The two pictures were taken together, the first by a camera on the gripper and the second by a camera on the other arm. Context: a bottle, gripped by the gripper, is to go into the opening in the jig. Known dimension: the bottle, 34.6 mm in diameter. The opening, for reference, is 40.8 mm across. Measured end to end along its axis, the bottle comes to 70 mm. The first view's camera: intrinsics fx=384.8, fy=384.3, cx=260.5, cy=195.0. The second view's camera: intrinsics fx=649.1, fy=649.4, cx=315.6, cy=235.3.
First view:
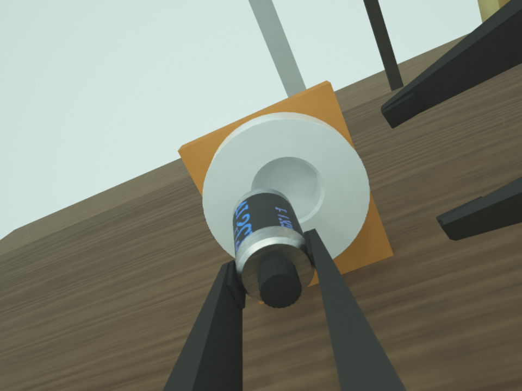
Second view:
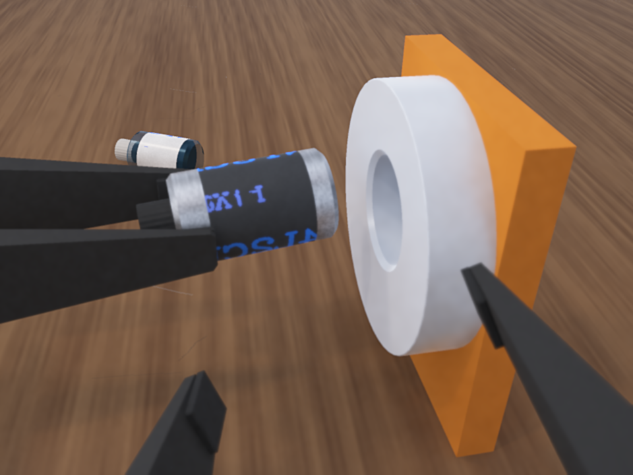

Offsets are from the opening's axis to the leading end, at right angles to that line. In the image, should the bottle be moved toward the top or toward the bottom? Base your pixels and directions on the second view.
Bottom

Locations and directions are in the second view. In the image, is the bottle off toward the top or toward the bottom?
Top

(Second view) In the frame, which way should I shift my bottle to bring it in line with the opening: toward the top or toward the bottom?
bottom

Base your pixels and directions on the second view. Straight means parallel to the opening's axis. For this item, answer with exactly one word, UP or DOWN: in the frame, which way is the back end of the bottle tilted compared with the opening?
DOWN

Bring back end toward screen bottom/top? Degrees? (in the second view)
Toward screen top, 6°

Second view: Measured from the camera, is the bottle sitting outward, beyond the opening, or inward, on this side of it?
Outward
